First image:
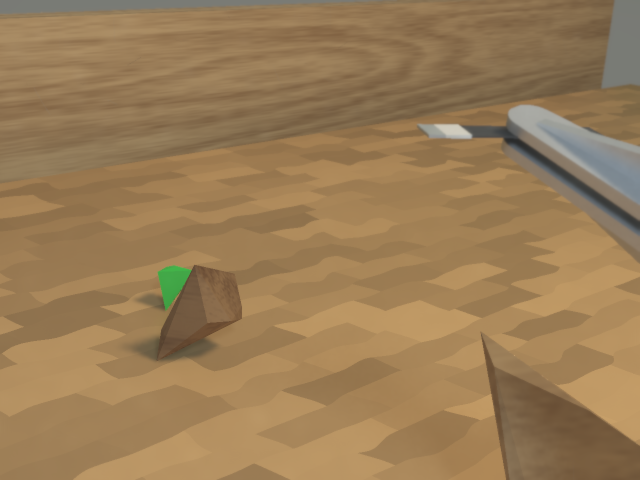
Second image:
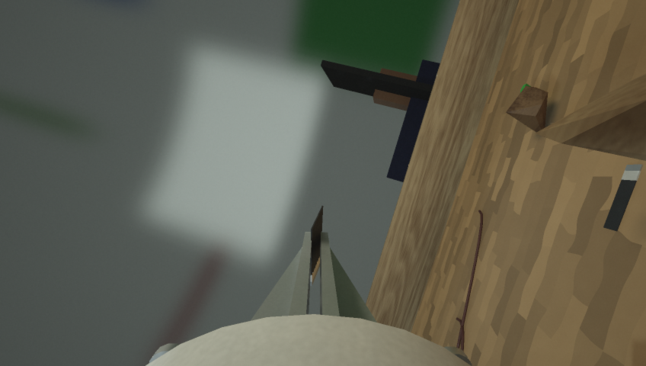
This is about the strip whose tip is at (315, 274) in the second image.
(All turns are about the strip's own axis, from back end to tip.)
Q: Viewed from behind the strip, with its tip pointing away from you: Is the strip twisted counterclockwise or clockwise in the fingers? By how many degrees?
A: clockwise, 19°
